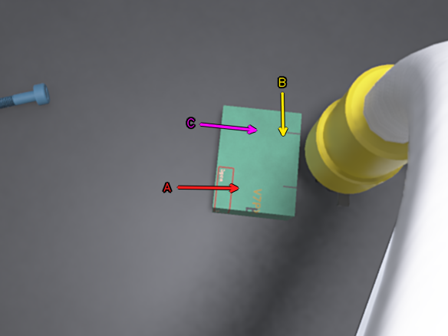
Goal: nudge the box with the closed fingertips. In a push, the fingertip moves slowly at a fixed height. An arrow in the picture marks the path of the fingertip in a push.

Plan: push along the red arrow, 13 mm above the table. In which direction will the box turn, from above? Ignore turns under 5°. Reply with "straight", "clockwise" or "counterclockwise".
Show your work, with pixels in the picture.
The push goes from (178, 187) to (237, 188).
In the picture, it goes mostly right.
The center of mass is at (255, 164).
The push's line passes below the center of mass.
Pushing right, below the center of mass, turns it counterclockwise.
Answer: counterclockwise
